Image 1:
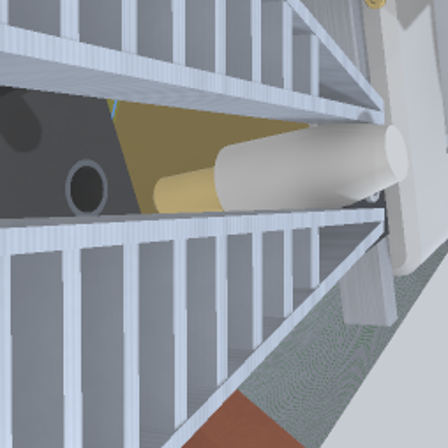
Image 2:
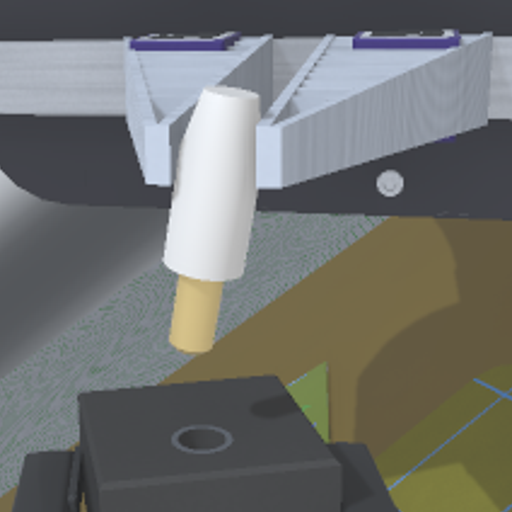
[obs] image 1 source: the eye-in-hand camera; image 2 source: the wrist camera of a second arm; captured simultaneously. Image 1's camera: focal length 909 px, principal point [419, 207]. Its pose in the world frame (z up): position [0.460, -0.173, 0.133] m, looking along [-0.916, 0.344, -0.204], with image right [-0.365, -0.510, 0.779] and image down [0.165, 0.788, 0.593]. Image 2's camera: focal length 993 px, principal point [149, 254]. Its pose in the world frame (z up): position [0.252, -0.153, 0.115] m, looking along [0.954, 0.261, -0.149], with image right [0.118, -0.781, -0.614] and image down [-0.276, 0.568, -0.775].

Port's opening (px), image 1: [87, 189]
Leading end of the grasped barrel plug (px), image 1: [162, 200]
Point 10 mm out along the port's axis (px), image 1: [149, 189]
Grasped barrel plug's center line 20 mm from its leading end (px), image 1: [302, 171]
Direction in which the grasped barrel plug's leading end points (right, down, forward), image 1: [-0.92, 0.17, 0.35]
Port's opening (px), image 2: [201, 439]
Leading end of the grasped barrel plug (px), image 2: [190, 348]
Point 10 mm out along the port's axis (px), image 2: [200, 365]
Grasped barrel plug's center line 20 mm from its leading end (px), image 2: [214, 194]
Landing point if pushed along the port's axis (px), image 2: [191, 437]
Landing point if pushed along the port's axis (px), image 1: [86, 199]
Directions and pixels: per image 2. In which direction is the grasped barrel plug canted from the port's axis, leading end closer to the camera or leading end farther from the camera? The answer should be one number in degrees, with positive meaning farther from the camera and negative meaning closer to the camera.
3
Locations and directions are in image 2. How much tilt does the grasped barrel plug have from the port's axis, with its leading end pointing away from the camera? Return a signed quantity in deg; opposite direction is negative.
3
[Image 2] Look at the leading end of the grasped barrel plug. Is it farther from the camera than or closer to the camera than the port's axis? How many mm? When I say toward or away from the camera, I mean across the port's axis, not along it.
0.5 mm farther
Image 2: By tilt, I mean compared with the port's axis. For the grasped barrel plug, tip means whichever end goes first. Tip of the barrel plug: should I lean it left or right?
Right.
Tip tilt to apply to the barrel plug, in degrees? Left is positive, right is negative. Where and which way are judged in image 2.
-9°
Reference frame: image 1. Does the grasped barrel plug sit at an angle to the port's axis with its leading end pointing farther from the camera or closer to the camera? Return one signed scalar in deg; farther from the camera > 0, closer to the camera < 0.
-1
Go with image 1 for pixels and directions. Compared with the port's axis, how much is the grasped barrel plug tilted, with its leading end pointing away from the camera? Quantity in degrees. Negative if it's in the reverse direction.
-1
